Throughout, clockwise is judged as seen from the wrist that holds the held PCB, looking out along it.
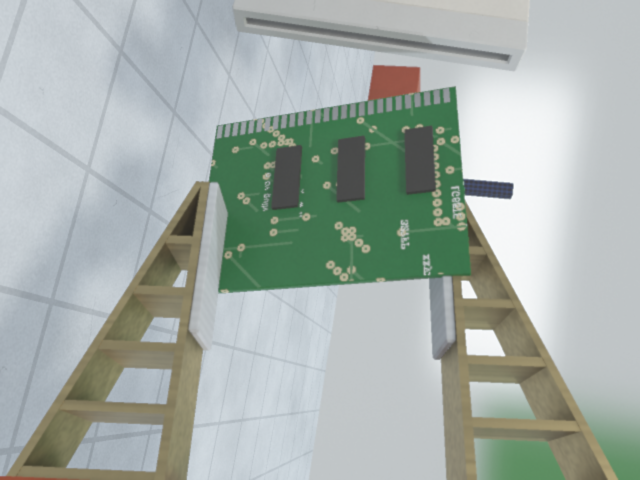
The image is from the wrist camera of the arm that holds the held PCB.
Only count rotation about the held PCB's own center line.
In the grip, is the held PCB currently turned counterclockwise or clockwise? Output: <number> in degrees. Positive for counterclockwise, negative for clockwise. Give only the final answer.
17.1
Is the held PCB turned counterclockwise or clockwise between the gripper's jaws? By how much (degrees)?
17.1 deg counterclockwise
